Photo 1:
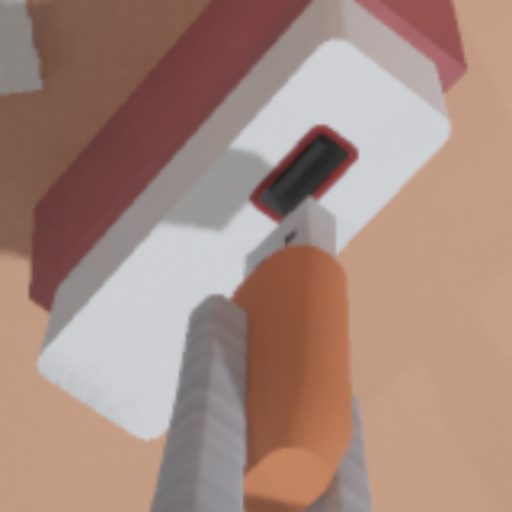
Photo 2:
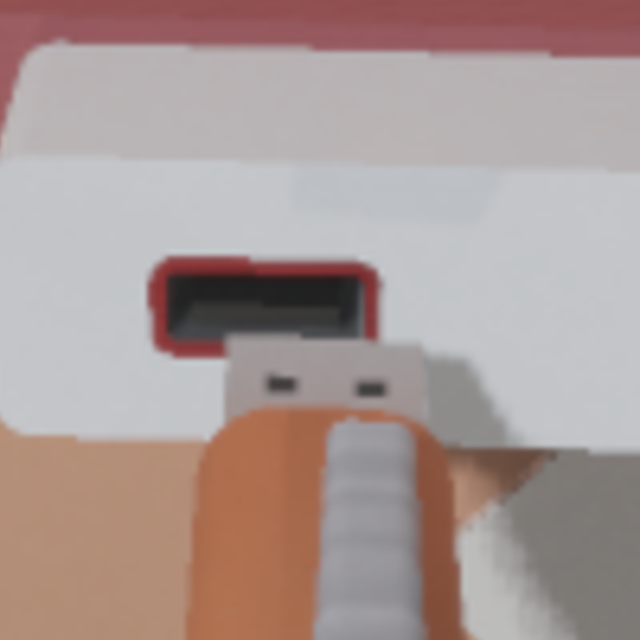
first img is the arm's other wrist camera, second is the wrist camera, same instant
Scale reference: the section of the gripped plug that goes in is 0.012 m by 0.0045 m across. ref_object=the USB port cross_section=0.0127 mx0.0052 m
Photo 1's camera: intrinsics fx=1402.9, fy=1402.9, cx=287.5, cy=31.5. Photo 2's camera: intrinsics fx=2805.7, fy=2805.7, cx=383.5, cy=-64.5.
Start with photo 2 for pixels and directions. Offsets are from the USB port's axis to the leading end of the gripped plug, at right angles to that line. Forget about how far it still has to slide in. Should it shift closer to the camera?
No

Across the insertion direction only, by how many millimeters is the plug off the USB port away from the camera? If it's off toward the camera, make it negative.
-1.1 mm

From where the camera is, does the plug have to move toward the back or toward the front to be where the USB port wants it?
back

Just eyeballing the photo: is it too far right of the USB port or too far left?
It's too far right.

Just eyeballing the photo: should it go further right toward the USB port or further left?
It should go further left.
